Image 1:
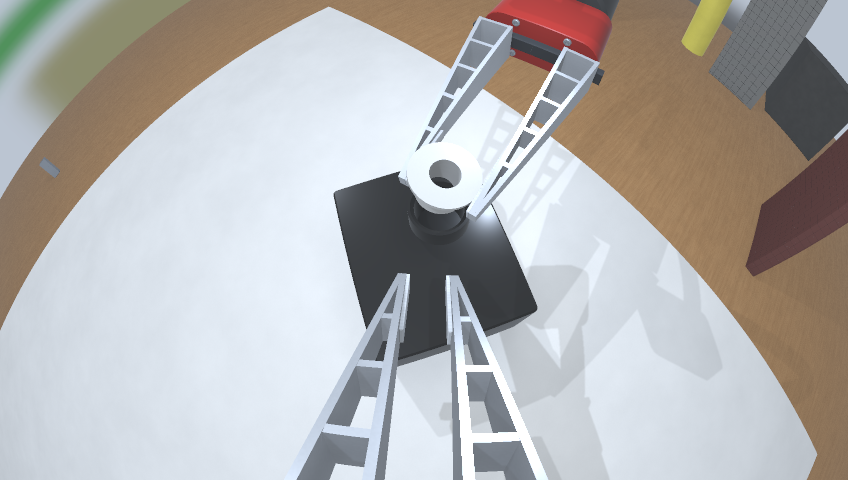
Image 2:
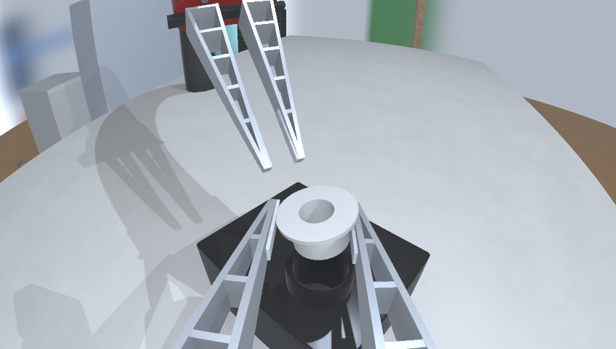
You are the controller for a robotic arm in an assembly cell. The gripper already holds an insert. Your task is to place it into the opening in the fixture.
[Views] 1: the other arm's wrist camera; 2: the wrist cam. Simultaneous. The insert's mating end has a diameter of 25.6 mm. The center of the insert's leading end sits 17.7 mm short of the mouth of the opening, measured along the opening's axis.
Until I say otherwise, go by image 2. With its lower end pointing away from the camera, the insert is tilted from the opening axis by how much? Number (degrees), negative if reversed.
1

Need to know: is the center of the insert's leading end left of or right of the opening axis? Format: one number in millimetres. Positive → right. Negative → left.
-0.7

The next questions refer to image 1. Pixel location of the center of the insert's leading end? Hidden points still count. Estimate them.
(439, 190)

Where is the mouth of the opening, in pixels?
(439, 205)

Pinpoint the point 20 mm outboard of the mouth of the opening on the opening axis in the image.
(439, 185)

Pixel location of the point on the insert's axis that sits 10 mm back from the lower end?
(443, 180)

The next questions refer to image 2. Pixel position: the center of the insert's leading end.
(321, 237)

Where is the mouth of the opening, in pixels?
(321, 263)

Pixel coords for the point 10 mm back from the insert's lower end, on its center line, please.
(318, 221)

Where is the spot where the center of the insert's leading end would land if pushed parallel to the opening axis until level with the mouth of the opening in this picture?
(319, 262)

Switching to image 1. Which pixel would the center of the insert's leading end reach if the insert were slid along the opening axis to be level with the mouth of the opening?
(439, 207)

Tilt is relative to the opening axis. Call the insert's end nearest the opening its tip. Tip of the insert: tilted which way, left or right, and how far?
9° to the left

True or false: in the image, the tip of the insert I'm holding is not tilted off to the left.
False
